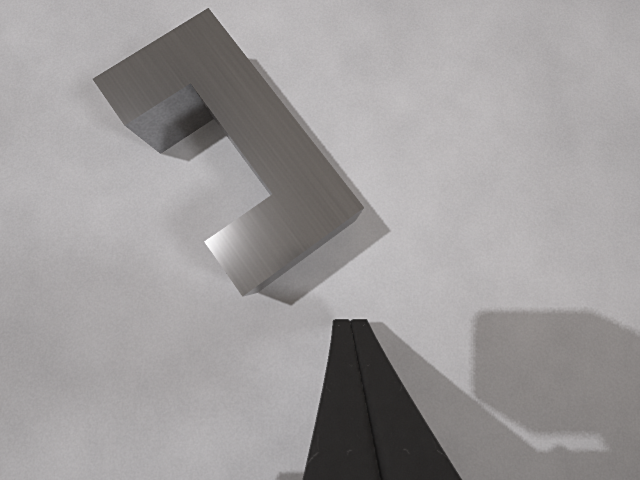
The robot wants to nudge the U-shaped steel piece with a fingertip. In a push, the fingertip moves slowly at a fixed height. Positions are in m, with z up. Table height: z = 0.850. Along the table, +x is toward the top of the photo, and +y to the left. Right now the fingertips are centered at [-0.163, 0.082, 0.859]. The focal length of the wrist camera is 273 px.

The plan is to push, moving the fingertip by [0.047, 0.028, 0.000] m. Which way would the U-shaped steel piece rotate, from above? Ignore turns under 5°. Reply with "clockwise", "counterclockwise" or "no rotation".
no rotation

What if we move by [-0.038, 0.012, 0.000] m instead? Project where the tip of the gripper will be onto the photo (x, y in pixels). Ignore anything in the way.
[313, 457]

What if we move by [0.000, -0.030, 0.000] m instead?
[440, 327]

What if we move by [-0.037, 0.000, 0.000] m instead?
[351, 453]
